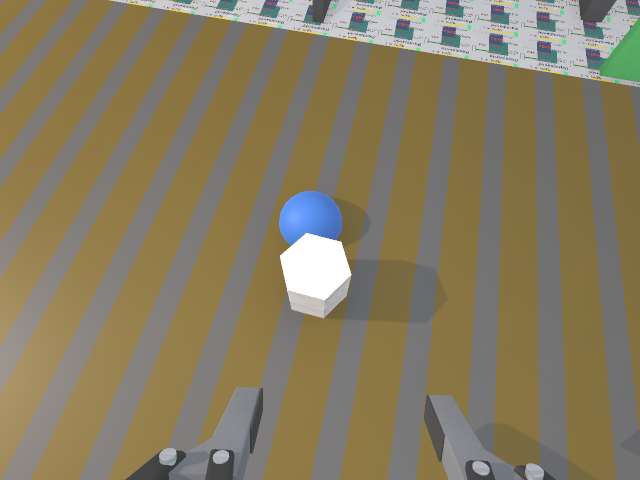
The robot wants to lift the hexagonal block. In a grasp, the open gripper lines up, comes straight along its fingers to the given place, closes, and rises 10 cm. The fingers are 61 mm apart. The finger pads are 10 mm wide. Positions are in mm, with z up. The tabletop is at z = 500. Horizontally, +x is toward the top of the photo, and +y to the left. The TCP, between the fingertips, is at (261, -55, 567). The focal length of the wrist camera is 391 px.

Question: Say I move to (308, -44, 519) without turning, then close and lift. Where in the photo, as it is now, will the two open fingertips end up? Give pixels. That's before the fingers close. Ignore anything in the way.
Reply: (258, 312) and (371, 316)

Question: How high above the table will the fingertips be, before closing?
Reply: 19 mm

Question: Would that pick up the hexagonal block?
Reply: No
